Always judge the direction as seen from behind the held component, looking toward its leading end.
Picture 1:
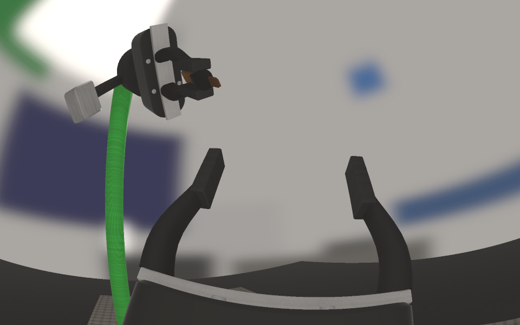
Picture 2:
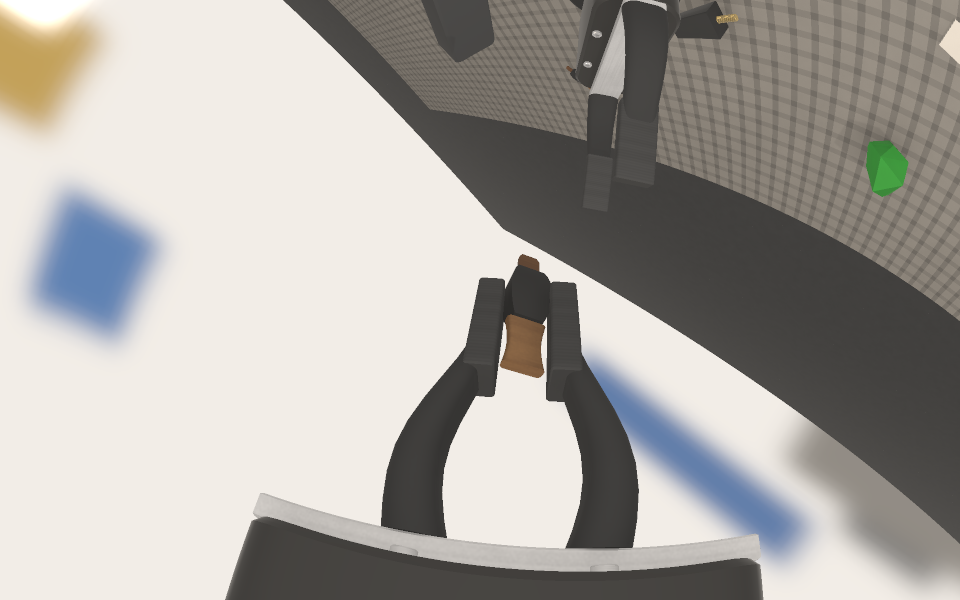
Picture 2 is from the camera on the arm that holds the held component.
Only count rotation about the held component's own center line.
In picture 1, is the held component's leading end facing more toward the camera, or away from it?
toward
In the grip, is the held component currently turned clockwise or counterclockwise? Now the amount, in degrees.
clockwise, 20 degrees
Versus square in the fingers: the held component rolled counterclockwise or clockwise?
clockwise
